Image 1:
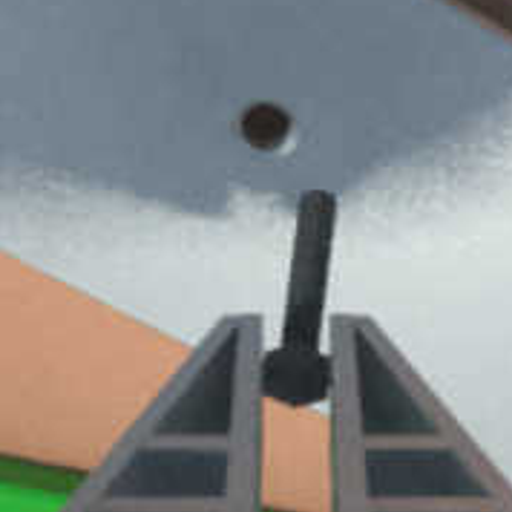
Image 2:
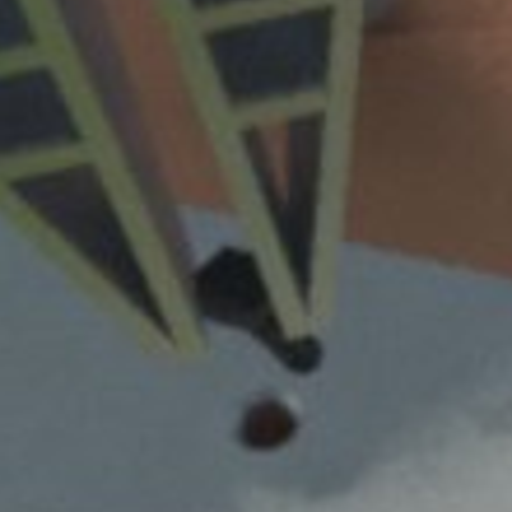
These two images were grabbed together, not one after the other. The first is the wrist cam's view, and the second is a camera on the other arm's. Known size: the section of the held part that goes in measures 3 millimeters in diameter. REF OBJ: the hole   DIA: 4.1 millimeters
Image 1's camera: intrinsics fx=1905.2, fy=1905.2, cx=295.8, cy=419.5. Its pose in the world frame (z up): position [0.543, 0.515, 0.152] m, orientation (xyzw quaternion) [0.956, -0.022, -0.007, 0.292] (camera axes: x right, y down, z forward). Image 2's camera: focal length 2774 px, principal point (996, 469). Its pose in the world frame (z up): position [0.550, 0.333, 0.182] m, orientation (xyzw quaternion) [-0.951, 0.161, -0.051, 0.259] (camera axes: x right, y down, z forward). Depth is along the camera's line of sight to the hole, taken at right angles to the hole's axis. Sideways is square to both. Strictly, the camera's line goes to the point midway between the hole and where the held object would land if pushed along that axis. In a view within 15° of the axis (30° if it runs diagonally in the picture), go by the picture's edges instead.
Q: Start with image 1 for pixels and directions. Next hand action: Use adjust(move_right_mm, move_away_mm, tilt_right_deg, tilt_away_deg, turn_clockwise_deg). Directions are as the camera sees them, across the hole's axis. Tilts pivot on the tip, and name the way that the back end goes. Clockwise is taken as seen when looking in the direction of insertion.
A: adjust(-4.2, -1.6, 6, -18, 0)
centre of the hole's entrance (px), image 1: (265, 131)
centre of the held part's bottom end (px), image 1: (318, 201)
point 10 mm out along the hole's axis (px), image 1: (263, 187)
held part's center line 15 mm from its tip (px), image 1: (299, 350)
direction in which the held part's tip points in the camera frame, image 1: [0.10, -0.79, 0.61]
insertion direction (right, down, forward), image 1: [0.00, -0.56, 0.83]
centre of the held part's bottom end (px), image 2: (302, 355)
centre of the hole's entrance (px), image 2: (266, 420)
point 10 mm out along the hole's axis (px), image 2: (235, 344)
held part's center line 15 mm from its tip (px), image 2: (246, 298)
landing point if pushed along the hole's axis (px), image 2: (328, 424)
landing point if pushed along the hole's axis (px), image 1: (317, 149)
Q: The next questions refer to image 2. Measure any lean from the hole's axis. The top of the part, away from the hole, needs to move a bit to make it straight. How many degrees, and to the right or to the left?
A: 8.0° to the right
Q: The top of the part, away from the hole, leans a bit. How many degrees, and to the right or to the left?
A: 8.0° to the left
